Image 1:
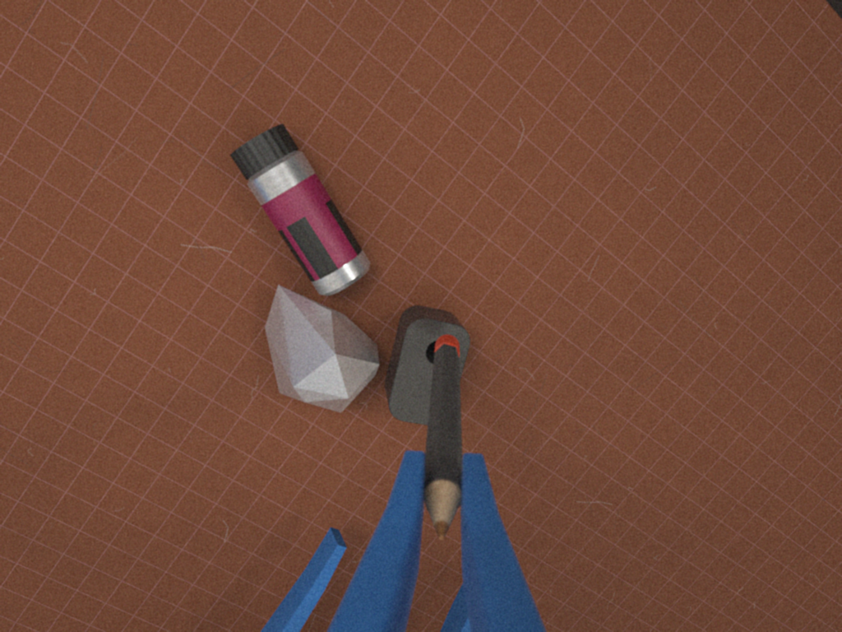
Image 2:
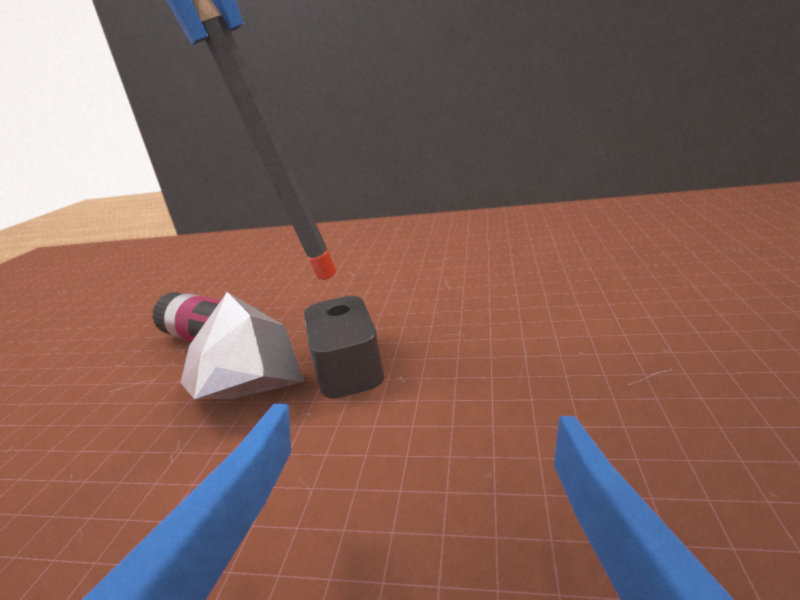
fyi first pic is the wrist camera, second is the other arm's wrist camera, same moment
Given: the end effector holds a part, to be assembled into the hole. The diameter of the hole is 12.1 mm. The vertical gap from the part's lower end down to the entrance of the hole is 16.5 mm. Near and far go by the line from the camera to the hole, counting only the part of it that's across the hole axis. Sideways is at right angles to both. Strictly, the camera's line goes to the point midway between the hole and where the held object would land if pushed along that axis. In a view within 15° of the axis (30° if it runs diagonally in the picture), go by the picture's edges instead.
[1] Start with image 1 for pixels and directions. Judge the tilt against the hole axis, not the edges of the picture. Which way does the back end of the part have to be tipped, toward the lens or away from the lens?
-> Away from the lens

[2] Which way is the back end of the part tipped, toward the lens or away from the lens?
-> Toward the lens

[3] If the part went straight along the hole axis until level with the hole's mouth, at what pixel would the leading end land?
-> [440, 334]

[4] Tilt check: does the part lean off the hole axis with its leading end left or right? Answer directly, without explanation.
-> right

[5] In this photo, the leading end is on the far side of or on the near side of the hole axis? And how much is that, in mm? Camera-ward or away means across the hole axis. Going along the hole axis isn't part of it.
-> near side, 7.5 mm

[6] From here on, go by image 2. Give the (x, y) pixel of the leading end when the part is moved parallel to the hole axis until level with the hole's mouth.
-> [333, 303]

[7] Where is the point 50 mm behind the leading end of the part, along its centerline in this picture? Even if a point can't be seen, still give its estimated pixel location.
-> [286, 185]

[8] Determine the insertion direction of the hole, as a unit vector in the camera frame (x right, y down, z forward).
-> [0.13, 0.89, 0.44]

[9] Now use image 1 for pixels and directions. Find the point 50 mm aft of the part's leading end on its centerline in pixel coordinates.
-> [446, 388]

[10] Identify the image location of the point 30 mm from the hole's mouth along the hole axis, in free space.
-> [450, 375]

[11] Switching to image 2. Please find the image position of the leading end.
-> [327, 275]

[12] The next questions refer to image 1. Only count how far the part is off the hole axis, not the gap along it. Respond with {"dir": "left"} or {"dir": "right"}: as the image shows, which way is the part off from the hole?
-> {"dir": "right"}

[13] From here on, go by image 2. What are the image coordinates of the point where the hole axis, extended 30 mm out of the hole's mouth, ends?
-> [326, 256]

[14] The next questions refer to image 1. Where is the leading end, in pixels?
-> [447, 345]

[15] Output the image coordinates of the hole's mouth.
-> [438, 352]

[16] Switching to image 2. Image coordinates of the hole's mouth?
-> [338, 310]
